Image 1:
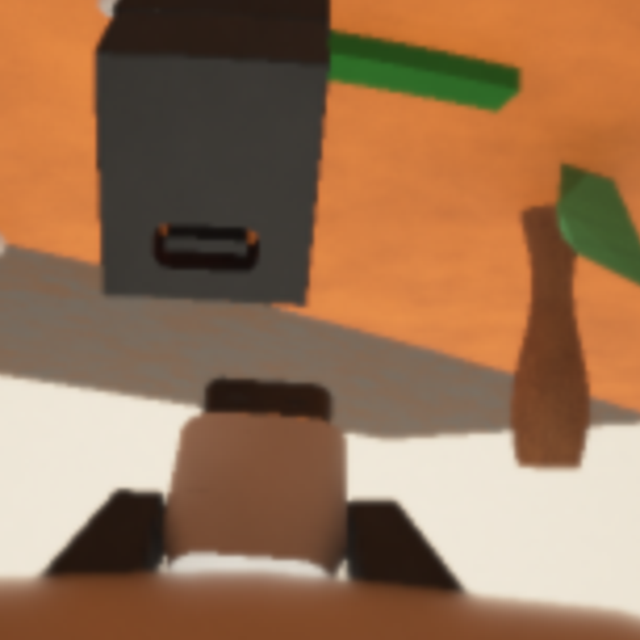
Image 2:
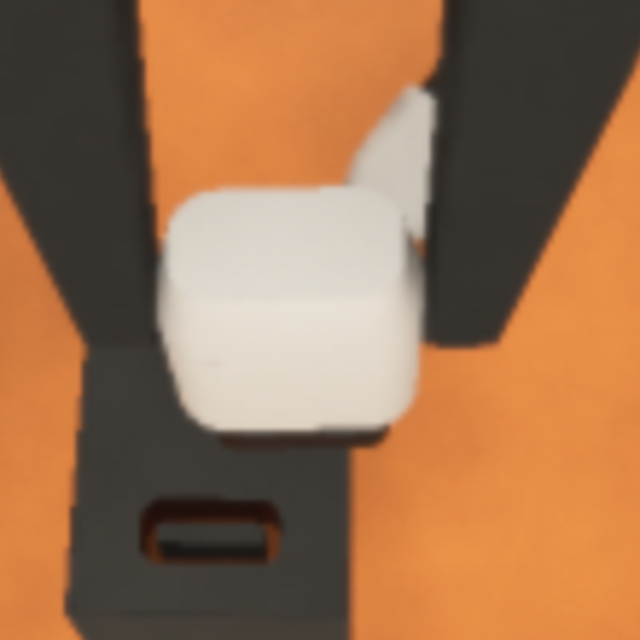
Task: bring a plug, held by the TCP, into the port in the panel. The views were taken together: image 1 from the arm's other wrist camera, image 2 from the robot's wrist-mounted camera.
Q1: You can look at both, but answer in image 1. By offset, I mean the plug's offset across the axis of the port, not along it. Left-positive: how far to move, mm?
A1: 10.5 mm
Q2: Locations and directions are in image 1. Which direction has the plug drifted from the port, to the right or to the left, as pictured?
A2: It has drifted to the right.
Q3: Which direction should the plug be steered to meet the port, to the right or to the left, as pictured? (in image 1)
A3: It should be steered to the left.
